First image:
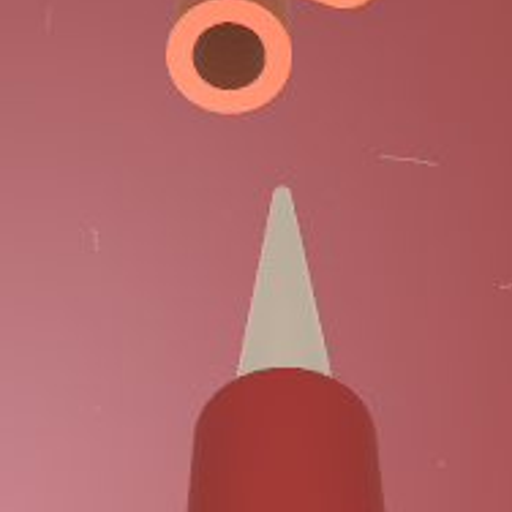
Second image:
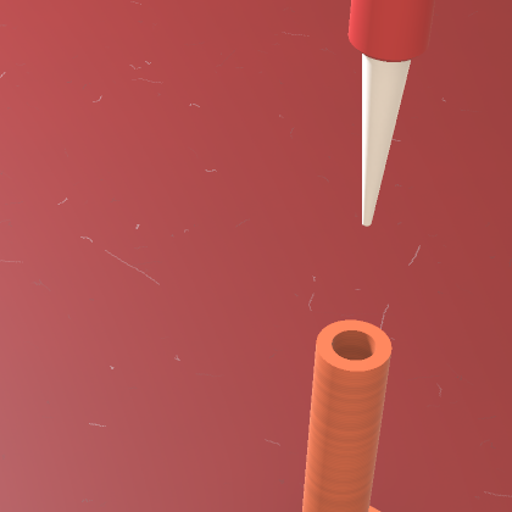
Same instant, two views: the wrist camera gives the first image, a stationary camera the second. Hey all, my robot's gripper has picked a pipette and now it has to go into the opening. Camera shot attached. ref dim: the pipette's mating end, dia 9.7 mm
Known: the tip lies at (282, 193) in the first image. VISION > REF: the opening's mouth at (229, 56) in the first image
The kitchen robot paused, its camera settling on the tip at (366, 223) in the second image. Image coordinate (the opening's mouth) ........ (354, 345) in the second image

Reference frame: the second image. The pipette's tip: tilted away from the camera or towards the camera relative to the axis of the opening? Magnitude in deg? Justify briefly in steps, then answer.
If it were straight, the pipette would be seen about 53° from end-on
It's seen about 53° from end-on
Its tail end leans 53 - 53 = 0°
Final answer: 0°

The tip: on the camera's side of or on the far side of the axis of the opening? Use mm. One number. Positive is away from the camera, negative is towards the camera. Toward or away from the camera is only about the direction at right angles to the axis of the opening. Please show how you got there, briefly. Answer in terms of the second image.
The second image: tip at (366, 223), opening at (354, 345)
The first image: tip at (282, 193), opening at (229, 56)
Let g be the gap along the axis, d the offset away from the second image's camera, and s the offset to the right in the second image
s ≈ -0.3 mm
In the second image it looks 25.5 mm out along the axis: 0.74 g + 0.67 d = 25.5
In the first image it looks 7.3 mm across the axis (right is positive): -0.98 d - 0.21 s = 7.3
Solving: g = 41.1 mm, d = -7.4 mm
Final answer: -7.4
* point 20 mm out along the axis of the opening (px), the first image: (223, 117)
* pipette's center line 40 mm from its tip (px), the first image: (284, 428)
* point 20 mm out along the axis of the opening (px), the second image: (361, 279)
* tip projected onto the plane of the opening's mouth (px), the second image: (350, 366)
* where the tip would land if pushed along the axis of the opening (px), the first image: (280, 52)

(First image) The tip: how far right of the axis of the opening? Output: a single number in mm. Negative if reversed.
7.3

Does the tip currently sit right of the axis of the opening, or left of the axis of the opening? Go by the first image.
right

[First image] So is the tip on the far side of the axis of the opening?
no
